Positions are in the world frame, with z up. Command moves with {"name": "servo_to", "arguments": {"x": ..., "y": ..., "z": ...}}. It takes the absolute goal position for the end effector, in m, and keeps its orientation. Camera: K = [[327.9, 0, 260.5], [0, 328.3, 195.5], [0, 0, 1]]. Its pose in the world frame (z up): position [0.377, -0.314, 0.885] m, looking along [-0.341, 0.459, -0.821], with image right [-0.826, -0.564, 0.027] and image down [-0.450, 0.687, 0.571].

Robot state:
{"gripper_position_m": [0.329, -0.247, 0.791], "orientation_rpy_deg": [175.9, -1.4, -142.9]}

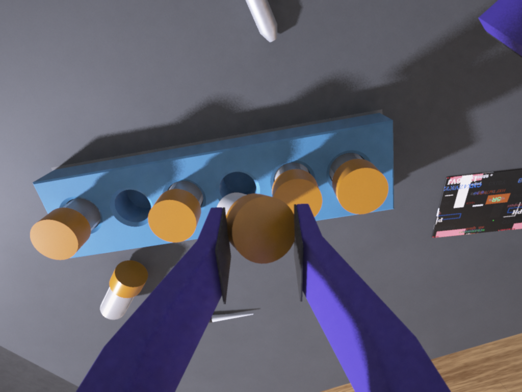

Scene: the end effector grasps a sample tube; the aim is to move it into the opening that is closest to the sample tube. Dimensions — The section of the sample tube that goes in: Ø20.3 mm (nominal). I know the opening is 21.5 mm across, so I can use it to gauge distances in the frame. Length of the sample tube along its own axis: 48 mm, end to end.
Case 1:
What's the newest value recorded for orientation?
[175.9, -1.4, -142.9]
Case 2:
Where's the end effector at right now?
[0.329, -0.247, 0.791]
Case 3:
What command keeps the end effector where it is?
{"name": "servo_to", "arguments": {"x": 0.329, "y": -0.247, "z": 0.791}}
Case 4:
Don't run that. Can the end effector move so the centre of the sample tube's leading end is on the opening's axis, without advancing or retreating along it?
{"name": "servo_to", "arguments": {"x": 0.330, "y": -0.247, "z": 0.791}}
